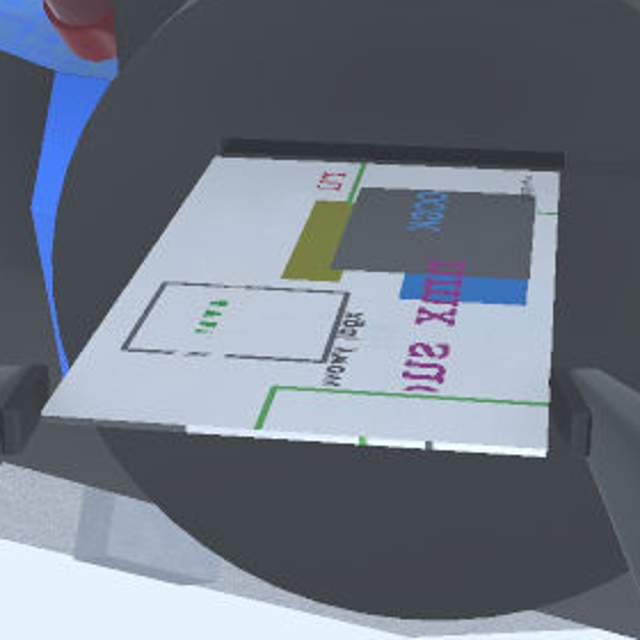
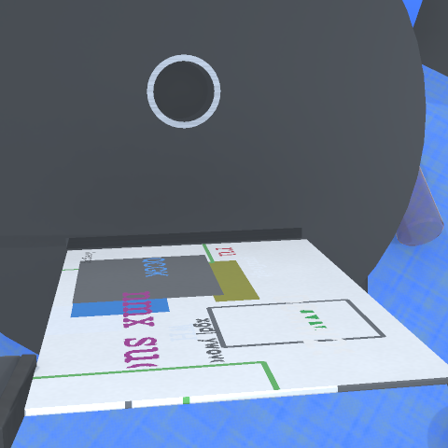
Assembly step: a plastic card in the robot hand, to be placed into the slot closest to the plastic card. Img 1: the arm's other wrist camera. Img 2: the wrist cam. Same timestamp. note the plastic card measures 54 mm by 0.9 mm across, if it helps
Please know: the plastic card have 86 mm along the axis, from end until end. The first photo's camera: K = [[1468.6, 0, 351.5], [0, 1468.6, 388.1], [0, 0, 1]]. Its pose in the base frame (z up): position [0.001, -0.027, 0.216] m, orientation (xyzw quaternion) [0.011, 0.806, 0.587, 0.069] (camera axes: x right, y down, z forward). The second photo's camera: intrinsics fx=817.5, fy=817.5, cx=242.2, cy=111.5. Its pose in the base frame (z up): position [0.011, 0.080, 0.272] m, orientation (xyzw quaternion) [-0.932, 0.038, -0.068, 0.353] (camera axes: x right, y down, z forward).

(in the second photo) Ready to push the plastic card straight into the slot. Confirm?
Yes. It's lined up and straight, so guide it straight in.
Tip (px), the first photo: [384, 166]
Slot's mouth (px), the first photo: [390, 152]
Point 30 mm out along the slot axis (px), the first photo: [366, 219]
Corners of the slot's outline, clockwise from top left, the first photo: [221, 137], [565, 152], [564, 168], [221, 152]
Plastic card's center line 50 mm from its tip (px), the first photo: [337, 296]
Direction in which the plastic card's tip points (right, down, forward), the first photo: [0.14, -0.46, 0.88]
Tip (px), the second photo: [189, 246]
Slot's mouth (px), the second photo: [186, 238]
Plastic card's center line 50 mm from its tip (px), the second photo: [216, 310]
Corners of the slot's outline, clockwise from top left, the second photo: [65, 238], [302, 227], [302, 237], [66, 249]
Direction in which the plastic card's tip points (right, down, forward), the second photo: [-0.15, -0.05, 0.99]
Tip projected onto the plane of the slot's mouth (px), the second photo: [186, 239]
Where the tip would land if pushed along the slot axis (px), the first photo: [390, 150]
